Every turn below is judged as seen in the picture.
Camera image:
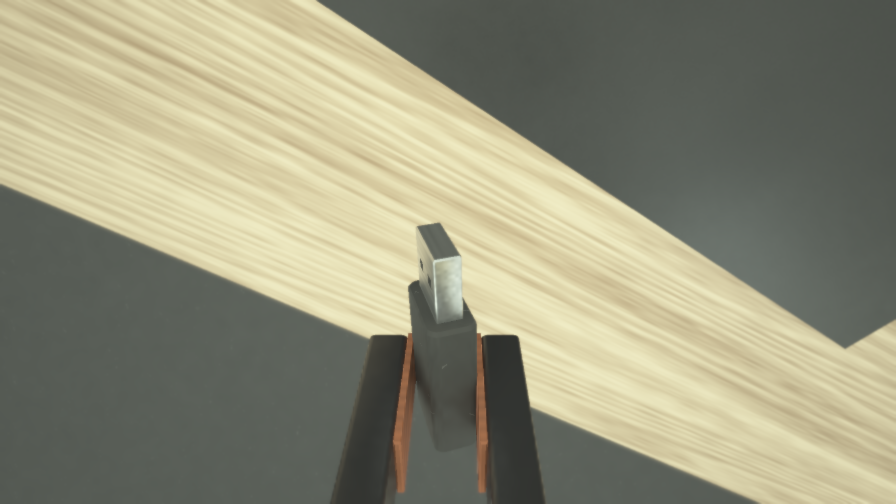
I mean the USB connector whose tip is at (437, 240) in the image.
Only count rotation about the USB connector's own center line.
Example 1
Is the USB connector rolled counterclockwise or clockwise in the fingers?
counterclockwise

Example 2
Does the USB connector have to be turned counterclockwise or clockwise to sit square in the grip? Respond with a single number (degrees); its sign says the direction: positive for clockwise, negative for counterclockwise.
17
